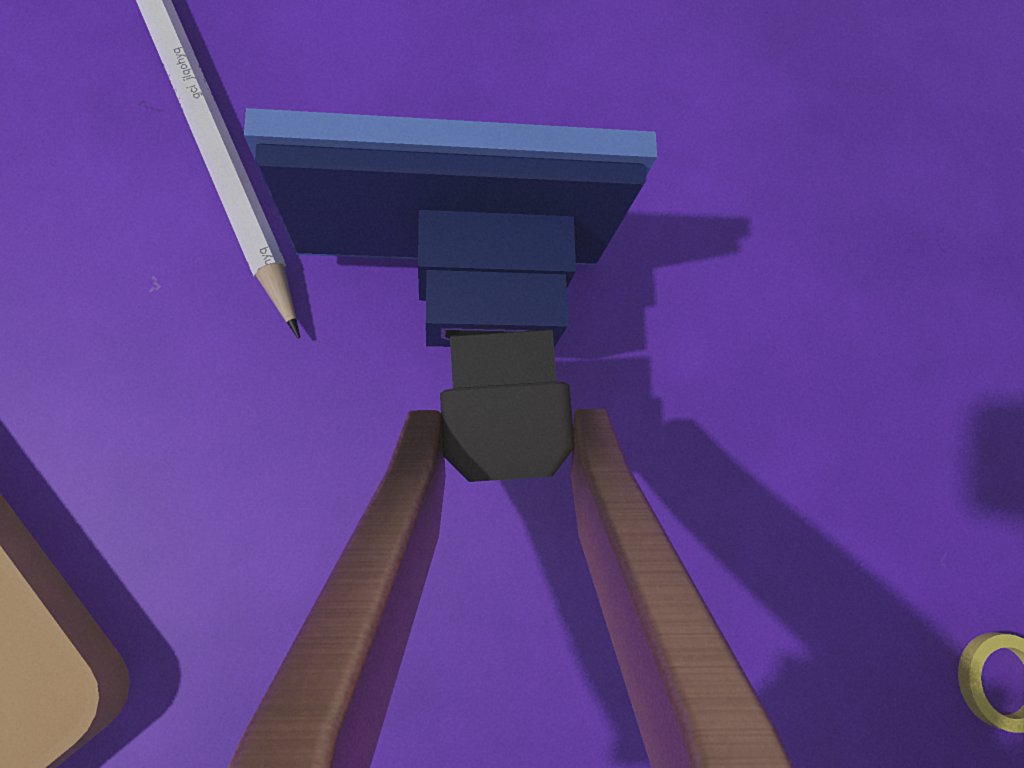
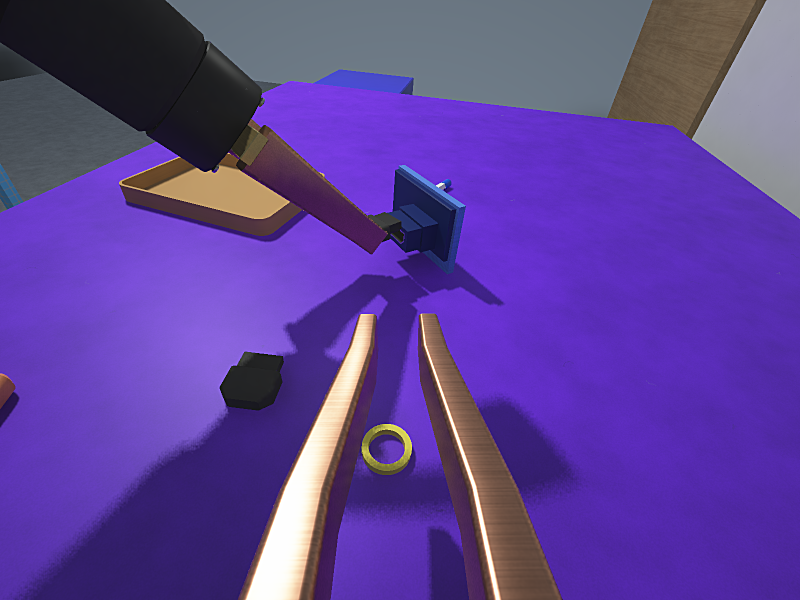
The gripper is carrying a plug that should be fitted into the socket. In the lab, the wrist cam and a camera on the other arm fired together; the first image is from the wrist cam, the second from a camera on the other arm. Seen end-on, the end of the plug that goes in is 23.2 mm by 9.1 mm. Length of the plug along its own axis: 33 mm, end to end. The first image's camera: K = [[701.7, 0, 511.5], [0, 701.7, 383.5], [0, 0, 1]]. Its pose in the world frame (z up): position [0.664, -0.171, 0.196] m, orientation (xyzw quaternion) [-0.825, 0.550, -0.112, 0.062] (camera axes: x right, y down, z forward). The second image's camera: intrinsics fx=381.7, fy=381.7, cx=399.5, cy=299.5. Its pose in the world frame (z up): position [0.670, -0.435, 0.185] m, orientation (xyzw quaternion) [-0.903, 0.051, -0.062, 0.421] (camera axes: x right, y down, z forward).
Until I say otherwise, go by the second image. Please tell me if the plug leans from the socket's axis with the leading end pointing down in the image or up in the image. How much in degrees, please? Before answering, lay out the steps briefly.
Leading end at [393, 221]
10 mm back along its center line: [382, 225]
If it were straight, that would be at [382, 224]
The difference has a component of 1.5 px down in the image
At about 1.32 px/mm, that's 1.5 / 1.32 = 1.1 mm
Its rear end leans asin(1.1 / 10) = 6° that way, so its leading end points up in the image
Final answer: 6 degrees up
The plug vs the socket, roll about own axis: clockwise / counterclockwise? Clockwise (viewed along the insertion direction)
Counterclockwise
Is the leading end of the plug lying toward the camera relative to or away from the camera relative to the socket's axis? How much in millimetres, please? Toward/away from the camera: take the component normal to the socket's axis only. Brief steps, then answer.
The second image: leading end at [393, 221], socket at [395, 232]
The first image: leading end at [501, 336], socket at [493, 336]
Let g be the gap along the axis, d the offset away from the second image's camera, and s the offset downward in the second image
s ≈ -8.8 mm
In the second image it looks -0.3 mm out along the axis: 0.88 g + 0.47 d + 0.01 s = -0.3
In the first image it looks 1.8 mm across the axis (right is positive): -0.88 d + 0.47 s = 1.8
Solving: g = 3.4 mm, d = -6.7 mm
Final answer: 6.7 mm toward
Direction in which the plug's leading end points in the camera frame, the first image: [-0.07, -0.99, 0.13]
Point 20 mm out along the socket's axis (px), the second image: [373, 237]
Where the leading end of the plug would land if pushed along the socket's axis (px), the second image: [397, 220]
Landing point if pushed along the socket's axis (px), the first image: [501, 323]
